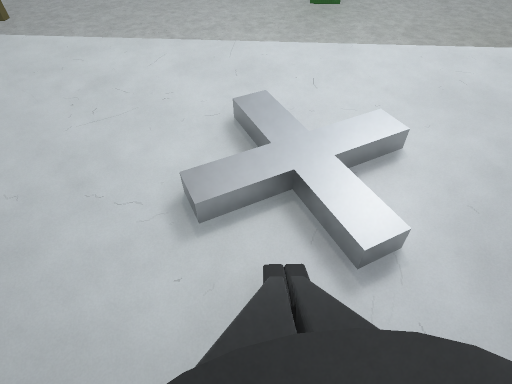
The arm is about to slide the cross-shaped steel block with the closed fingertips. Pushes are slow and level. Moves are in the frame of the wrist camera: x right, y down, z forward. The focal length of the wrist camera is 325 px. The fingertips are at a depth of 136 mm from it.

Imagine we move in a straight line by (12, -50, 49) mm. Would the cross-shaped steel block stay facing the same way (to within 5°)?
Yes.

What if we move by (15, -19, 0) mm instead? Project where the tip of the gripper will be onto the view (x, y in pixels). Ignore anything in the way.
(319, 229)
